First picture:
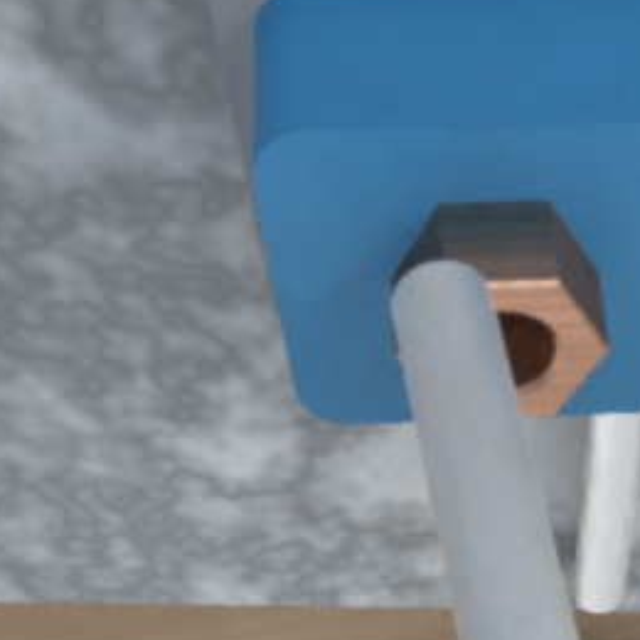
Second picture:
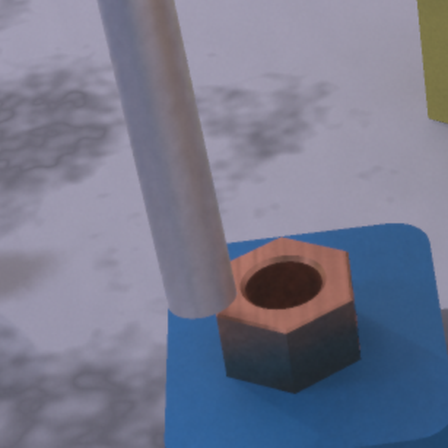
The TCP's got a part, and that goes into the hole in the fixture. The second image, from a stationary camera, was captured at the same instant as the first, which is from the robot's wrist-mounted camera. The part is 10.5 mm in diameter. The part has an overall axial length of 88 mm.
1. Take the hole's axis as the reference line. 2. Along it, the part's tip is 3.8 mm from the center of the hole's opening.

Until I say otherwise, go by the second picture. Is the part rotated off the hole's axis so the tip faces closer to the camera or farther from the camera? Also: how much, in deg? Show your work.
If it were straight, the part would be seen about 52° from end-on
It's seen about 59° from end-on
Its back end leans 59 - 52 = 7° farther from the camera, so its tip points closer to the camera
So: closer, 7 degrees
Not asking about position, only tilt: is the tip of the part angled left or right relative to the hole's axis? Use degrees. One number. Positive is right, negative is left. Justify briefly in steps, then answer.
Tip at [202, 298]
30 mm back along its center line: [163, 125]
If it were straight, that would be at [173, 135]
The difference has a component of 8.2 px left
At about 7.04 px/mm, that's 8.2 / 7.04 = 1.2 mm
Its back end leans asin(1.2 / 30) = 2° that way, so its tip points right
So: 2
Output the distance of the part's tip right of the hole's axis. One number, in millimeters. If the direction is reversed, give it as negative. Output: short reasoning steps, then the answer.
Tip at [202, 298], hole at [283, 281]
Gap along the axis ≈ 3.8 mm
Pushed straight in, it lands at [206, 318]
Its miss has a component of 82.0 px left
Scale that way ≈ 6.56 px/mm
Offset = 82.0 / 6.56 = 12.5 mm
So: -12.5
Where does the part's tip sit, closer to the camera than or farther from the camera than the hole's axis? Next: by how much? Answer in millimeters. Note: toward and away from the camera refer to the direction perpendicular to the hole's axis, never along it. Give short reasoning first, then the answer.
The second picture: tip at [202, 298], hole at [283, 281]
The first picture: tip at [441, 302], hole at [503, 356]
Let g be the gap along the axis, d the offset away from the second picture's camera, and s the offset to the right in the second picture
s ≈ -12.5 mm
In the second picture it looks -0.6 mm out along the axis: 0.79 g + 0.61 d + 0.02 s = -0.6
In the first picture it looks -5.9 mm across the axis (right is positive): 1.0 d + 0.03 s = -5.9
Solving: g = 3.8 mm, d = -5.5 mm
So: closer, 5.5 mm
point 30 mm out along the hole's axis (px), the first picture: [524, 574]
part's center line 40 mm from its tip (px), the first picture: [511, 607]
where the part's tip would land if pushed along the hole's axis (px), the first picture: [439, 275]
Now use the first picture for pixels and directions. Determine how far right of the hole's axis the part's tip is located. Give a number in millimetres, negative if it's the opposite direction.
-6.2
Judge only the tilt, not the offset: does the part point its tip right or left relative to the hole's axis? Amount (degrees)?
left, 6 degrees
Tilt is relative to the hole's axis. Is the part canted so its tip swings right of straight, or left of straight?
Left
